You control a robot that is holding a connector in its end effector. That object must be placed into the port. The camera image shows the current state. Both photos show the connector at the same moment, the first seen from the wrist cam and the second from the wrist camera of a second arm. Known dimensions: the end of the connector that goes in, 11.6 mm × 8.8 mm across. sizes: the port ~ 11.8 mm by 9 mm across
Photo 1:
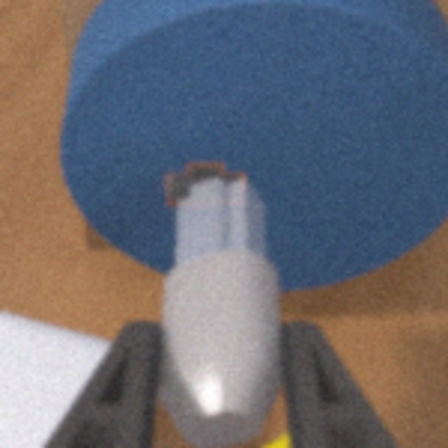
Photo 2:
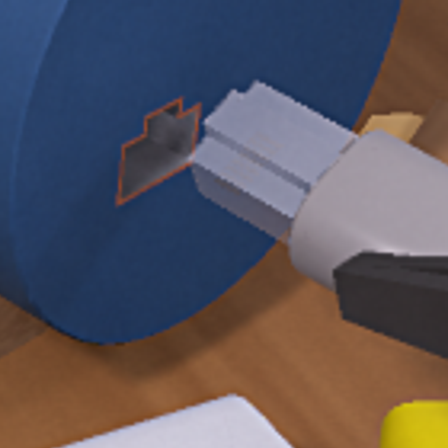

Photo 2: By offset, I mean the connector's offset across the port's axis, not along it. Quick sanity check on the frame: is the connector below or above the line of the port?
Above
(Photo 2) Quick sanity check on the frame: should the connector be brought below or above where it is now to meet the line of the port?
Below
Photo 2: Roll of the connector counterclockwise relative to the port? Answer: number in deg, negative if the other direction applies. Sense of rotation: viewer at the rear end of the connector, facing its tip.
27
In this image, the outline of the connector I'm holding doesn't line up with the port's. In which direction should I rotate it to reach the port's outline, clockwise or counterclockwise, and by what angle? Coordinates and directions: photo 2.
Clockwise, 27°.
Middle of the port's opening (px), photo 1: [205, 189]
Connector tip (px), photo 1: [221, 201]
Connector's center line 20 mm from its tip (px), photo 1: [221, 307]
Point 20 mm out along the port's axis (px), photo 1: [203, 288]
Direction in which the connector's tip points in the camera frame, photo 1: [0.00, -0.62, 0.79]
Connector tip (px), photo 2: [226, 136]
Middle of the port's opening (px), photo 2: [158, 154]
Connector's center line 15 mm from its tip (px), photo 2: [337, 199]
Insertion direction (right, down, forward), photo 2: [-0.72, -0.48, 0.50]
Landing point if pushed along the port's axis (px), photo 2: [178, 110]
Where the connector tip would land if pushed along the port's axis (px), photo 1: [221, 170]
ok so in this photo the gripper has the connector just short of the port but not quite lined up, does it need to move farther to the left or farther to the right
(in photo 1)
farther to the left
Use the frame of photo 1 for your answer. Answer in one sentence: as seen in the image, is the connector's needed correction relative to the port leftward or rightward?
Its needed correction is leftward.
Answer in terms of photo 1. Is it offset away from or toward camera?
Toward
